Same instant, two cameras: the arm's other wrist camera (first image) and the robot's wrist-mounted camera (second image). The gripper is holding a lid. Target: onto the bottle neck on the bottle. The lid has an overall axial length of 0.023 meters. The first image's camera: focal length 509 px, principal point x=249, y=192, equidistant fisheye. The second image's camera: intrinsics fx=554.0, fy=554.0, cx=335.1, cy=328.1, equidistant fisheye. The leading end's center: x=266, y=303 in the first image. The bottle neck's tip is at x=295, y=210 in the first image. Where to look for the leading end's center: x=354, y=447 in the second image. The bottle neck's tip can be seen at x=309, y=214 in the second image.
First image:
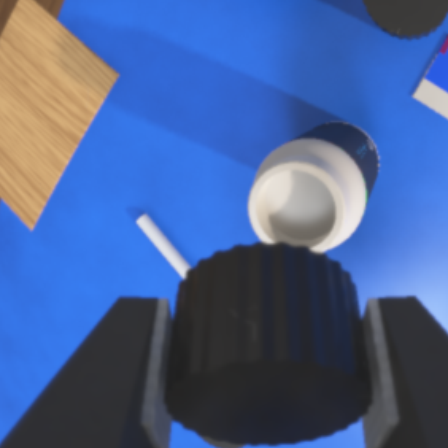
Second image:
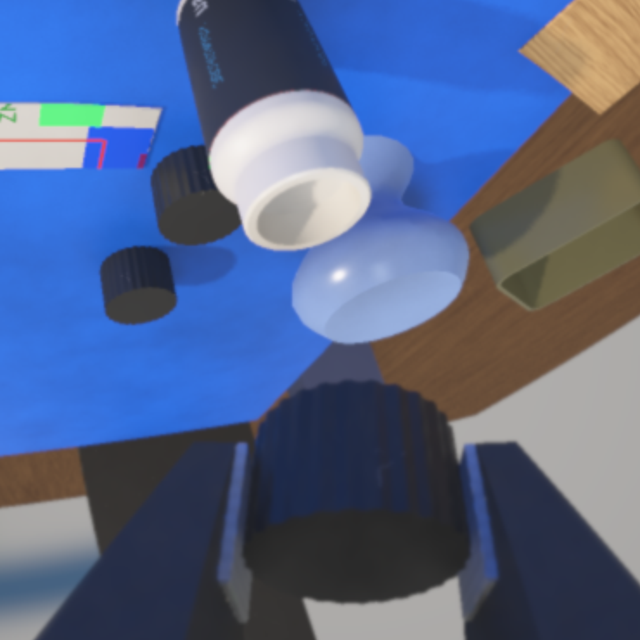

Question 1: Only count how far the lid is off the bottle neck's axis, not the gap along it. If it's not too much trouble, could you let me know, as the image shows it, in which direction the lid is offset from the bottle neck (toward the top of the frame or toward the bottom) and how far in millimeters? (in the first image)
Toward the bottom of the frame, 4.1 mm
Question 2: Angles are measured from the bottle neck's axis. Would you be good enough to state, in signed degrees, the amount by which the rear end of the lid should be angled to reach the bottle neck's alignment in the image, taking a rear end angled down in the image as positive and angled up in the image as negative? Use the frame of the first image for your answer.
-27°
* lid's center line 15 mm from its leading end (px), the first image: x=267, y=370
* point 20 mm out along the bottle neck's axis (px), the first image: x=276, y=231
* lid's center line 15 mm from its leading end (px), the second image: x=356, y=521
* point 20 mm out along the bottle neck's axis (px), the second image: x=337, y=292
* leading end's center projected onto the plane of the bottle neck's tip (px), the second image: x=277, y=211
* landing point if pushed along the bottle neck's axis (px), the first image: x=318, y=226
